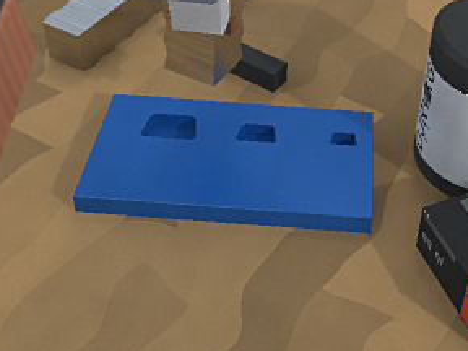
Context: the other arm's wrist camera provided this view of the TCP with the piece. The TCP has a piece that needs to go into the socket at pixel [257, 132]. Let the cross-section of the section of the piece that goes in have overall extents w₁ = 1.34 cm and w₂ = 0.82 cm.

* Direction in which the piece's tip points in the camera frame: [-0.09, 0.82, 0.56]
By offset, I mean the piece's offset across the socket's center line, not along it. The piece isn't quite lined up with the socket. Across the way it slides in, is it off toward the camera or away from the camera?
away
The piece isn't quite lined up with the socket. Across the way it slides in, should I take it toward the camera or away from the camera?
toward
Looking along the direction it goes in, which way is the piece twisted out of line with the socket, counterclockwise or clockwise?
It's twisted 22° clockwise out of line.
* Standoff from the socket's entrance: 23 mm
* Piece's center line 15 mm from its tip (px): (204, 39)
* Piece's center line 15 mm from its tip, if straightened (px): (202, 40)
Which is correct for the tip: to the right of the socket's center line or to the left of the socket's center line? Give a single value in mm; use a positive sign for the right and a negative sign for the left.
-18
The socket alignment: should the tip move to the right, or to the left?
Right
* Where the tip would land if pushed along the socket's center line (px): (206, 126)
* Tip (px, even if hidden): (204, 76)
